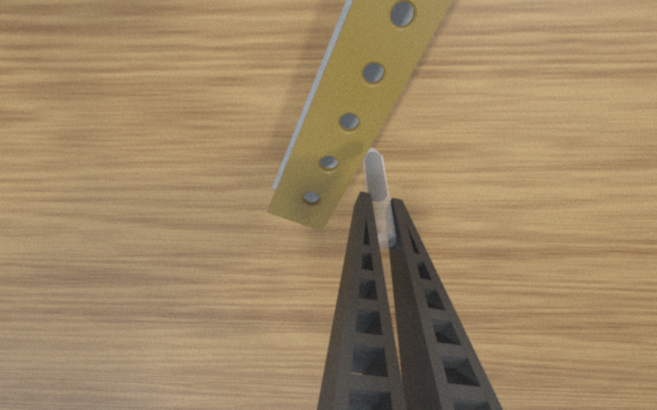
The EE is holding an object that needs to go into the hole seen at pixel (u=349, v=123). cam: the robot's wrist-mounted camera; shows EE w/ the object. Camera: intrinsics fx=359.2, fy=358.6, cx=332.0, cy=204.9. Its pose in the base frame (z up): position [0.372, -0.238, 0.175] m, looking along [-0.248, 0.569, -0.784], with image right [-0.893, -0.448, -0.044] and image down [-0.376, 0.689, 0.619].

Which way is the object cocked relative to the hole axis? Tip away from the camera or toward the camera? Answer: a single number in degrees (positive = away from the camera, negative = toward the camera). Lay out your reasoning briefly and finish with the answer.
Tip at [371, 149]
50 mm back along its center line: [383, 235]
If it were straight, that would be at [378, 224]
The difference has a component of 11.9 px away from the camera
At about 2.21 px/mm, that's 11.9 / 2.21 = 5.4 mm
Its tail end leans asin(5.4 / 50) = 6° that way, so its tip points toward the camera
Answer: -6

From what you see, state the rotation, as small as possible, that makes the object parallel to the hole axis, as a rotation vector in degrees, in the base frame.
[4, 5, 0]

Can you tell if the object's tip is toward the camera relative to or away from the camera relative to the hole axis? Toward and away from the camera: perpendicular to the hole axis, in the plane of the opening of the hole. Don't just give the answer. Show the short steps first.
Tip at [371, 149], hole at [349, 123]
Gap along the axis ≈ 8.0 mm
Pushed straight in, it lands at [371, 140]
Its miss has a component of 18.2 px away from the camera
Scale that way ≈ 2.02 px/mm
Offset = 18.2 / 2.02 = 9.0 mm
Answer: away

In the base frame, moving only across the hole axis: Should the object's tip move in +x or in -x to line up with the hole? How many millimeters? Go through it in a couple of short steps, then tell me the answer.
Move right ≈ -9.6 mm, along [-0.85, -0.52, 0.00]
Move away from the camera ≈ -9.0 mm, along [-0.52, 0.85, 0.00]
x: -9.6 × -0.85 + -9.0 × -0.52 = 12.8 mm
Answer: 12.8 mm +x

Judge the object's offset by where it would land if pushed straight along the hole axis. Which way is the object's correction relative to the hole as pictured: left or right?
Left

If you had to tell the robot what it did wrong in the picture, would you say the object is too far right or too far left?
I'd say it's too far right.

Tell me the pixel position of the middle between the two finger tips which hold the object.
[378, 202]

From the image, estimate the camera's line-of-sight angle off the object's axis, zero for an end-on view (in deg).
36

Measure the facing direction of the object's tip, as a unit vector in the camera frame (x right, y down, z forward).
[0.00, -0.70, 0.72]
